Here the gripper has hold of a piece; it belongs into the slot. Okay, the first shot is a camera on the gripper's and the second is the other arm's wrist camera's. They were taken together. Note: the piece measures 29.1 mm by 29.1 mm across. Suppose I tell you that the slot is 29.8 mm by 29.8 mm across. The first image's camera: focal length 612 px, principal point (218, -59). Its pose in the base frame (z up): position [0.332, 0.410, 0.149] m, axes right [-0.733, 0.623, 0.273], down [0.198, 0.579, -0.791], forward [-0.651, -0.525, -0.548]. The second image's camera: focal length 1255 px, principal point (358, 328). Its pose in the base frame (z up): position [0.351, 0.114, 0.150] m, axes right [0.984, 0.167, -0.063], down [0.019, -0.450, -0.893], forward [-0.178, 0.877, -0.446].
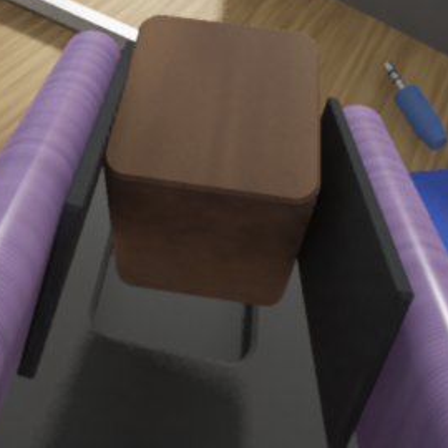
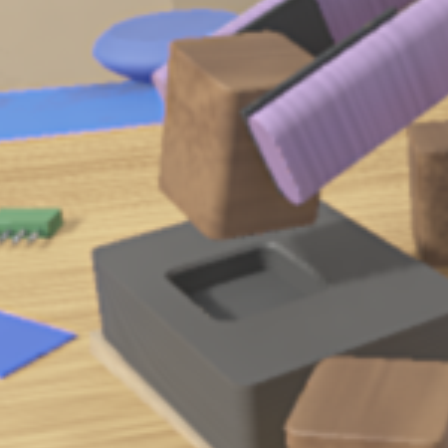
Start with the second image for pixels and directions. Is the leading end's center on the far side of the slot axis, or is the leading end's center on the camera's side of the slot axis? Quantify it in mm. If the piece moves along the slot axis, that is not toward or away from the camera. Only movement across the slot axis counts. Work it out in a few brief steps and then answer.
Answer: The second image: leading end at (237, 204), slot at (247, 279)
The first image: leading end at (209, 211), slot at (182, 265)
Let g be the gap along the axis, d the offset away from the second image's camera, and s the offset to the right in the second image
s ≈ -1.1 mm
In the second image it looks 17.5 mm out along the axis: 0.88 g + 0.47 d = 17.5
In the first image it looks 1.6 mm across the axis (right is positive): 0.95 d - 0.32 s = 1.6
Solving: g = 19.2 mm, d = 1.3 mm
=> far side, 1.3 mm
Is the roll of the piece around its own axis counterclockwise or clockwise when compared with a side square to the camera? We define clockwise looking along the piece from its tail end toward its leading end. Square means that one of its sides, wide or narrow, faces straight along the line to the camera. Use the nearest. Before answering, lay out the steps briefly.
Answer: Across its leading end, its midline runs from (183, 213) to (288, 196)
Square to the camera, that would run from (176, 197) to (296, 212)
So it's rolled about 32° counterclockwise
=> counterclockwise
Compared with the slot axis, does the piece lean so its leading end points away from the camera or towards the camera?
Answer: away
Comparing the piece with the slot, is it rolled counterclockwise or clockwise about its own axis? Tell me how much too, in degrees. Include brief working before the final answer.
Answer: Across its leading end, its midline runs from (183, 213) to (288, 196)
Matched to the slot, that would run from (183, 213) to (288, 196)
So it's rolled about 0°
=> 0°
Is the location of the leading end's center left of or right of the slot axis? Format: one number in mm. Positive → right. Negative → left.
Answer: -1.1
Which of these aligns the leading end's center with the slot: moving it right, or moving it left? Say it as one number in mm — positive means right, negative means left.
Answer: 1.1
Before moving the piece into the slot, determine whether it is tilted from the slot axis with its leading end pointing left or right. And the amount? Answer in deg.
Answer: left, 10°
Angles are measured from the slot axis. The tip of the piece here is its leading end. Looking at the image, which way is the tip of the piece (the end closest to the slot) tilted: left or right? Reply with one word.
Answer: left
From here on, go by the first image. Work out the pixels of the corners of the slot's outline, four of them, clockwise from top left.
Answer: (126, 185), (258, 213), (250, 364), (89, 330)
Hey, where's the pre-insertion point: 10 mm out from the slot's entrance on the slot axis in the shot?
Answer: (191, 238)
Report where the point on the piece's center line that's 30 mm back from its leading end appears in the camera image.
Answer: (218, 118)
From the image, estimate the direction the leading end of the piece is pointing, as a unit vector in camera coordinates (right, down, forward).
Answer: [-0.06, 0.76, 0.65]
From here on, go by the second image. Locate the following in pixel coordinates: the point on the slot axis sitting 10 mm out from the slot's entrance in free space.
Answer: (244, 241)
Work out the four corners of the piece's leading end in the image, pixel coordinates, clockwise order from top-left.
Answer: (155, 185), (259, 170), (319, 223), (212, 242)
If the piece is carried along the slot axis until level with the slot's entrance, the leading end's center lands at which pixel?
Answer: (242, 277)
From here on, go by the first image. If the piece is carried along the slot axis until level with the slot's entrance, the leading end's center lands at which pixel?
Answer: (191, 265)
